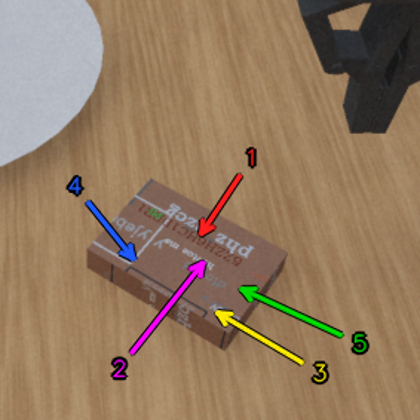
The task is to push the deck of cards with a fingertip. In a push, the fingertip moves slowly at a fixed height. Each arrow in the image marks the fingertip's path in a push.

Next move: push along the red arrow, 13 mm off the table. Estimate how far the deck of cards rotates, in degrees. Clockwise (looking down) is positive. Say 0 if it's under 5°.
0

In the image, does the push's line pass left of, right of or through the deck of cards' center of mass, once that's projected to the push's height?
Through it
